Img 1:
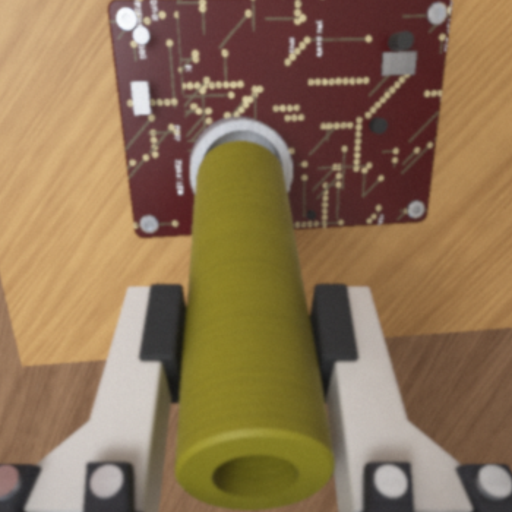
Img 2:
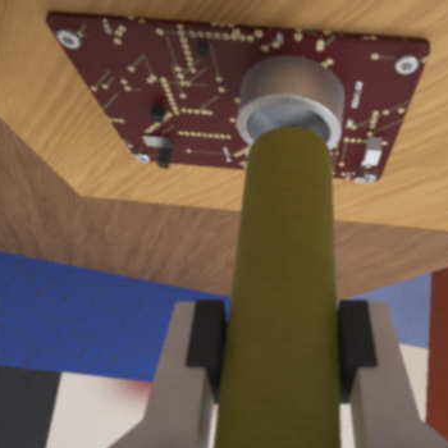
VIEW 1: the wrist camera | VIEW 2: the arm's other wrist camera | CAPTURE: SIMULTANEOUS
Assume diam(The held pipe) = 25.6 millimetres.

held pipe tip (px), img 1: (240, 181)
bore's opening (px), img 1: (242, 173)
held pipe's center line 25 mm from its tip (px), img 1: (242, 232)
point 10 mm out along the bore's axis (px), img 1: (245, 180)
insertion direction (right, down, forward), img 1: [-0.11, -0.39, 0.91]
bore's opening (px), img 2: (288, 131)
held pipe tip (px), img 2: (289, 163)
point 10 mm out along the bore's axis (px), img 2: (284, 161)
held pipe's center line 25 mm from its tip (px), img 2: (286, 226)
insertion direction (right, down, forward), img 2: [0.11, -0.97, 0.21]
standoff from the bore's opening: 10.7 mm
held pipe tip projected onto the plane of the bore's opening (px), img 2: (293, 131)
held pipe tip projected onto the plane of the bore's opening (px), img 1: (237, 175)
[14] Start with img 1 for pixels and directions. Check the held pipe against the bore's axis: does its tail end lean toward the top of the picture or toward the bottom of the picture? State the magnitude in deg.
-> 20° down
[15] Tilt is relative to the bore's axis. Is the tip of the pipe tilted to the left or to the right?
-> The tip is tilted to the right.
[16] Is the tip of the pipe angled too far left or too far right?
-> Too far right
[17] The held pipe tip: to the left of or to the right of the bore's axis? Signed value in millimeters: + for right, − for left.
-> -1.6
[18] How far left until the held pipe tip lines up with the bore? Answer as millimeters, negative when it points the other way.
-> -1.6
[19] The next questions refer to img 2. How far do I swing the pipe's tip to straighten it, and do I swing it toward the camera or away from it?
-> 20°, toward the camera
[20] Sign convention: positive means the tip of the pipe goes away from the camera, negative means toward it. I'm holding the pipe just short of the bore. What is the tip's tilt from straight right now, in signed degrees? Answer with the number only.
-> 20
